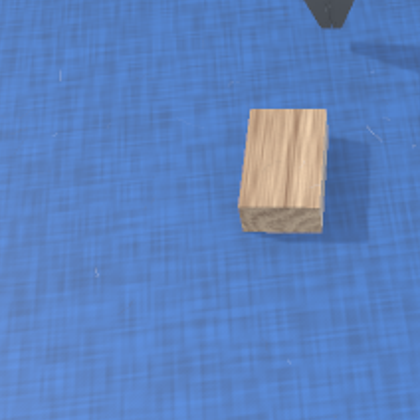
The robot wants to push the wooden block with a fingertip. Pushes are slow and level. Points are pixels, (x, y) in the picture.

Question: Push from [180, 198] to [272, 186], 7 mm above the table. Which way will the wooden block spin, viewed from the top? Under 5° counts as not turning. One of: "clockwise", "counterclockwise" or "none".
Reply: counterclockwise
